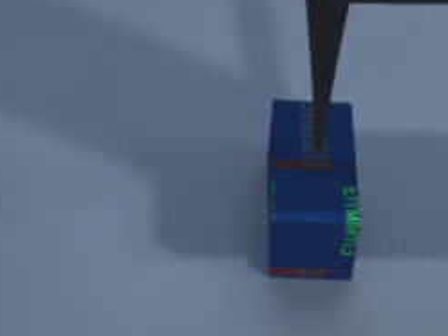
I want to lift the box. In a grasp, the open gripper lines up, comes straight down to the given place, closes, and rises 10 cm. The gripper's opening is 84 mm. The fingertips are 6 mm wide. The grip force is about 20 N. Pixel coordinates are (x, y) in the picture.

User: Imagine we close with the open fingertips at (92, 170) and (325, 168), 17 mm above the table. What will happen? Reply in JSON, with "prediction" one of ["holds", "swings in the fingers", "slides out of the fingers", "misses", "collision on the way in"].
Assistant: {"prediction": "collision on the way in"}
